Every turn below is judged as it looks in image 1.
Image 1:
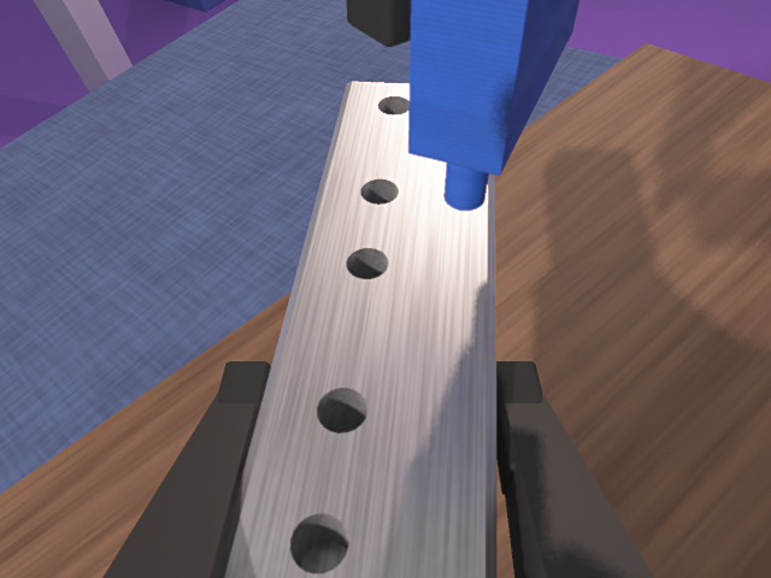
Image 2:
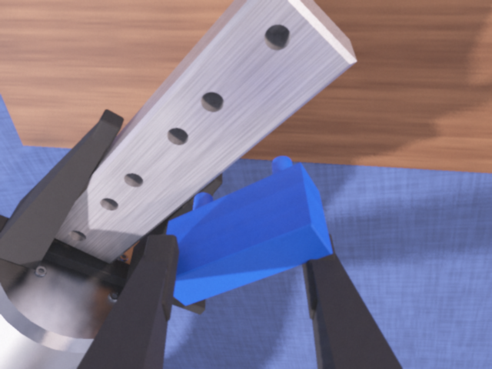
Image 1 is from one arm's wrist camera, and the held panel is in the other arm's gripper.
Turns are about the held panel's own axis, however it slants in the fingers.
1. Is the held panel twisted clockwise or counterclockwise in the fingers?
Counterclockwise
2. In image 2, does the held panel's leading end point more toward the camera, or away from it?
Away
